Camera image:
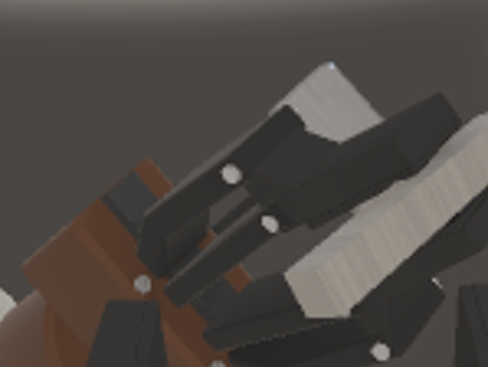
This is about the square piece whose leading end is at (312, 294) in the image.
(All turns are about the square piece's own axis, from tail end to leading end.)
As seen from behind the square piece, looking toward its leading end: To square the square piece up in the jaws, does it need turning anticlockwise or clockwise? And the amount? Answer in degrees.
clockwise, 11 degrees
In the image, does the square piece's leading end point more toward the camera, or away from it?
toward
